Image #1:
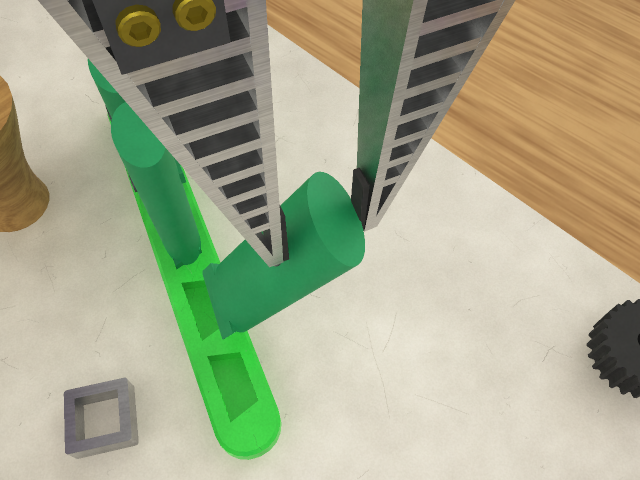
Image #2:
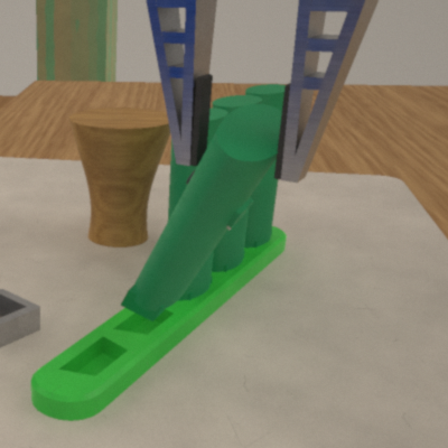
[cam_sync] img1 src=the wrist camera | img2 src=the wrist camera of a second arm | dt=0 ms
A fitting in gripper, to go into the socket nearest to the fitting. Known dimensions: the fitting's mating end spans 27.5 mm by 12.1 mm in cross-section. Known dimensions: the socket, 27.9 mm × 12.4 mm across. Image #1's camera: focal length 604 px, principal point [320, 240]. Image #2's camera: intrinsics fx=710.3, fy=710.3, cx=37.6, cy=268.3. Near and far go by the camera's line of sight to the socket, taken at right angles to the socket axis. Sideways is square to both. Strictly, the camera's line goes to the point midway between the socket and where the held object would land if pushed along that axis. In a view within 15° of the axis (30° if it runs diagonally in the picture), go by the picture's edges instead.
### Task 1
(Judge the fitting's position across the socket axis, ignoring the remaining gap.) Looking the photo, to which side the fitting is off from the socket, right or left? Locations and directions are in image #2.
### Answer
Right
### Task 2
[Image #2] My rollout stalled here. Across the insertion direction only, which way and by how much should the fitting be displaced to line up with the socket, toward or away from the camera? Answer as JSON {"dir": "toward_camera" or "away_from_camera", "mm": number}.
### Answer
{"dir": "away_from_camera", "mm": 11.6}
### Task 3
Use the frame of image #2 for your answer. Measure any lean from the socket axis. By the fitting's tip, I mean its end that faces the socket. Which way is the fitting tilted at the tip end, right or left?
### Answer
Left
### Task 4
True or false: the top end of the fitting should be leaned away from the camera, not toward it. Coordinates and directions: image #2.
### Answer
True
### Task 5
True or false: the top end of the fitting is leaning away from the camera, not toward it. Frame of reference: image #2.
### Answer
False
